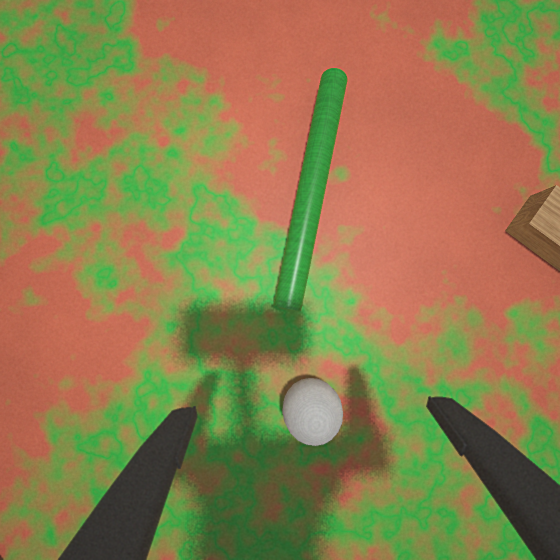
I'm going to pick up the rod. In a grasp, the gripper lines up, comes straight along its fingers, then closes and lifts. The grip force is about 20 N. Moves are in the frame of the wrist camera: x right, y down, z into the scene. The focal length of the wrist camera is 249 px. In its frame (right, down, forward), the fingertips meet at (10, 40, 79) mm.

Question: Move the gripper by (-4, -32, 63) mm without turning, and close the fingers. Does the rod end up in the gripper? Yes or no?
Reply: Yes

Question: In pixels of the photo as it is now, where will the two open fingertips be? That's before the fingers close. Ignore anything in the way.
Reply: (226, 296) and (355, 291)

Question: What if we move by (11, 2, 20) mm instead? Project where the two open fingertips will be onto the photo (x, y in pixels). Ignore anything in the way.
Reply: (241, 389) and (426, 381)

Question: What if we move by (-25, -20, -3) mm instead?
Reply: (111, 349) and (350, 340)

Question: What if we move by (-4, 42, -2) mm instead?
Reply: (182, 550) and (418, 539)

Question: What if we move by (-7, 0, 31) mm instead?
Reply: (204, 373) and (369, 366)

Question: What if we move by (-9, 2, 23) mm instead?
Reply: (193, 385) and (372, 378)

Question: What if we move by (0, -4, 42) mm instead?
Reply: (225, 357) and (376, 351)

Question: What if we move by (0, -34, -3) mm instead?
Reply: (194, 302) and (431, 293)

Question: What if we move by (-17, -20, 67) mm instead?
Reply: (206, 317) and (331, 312)
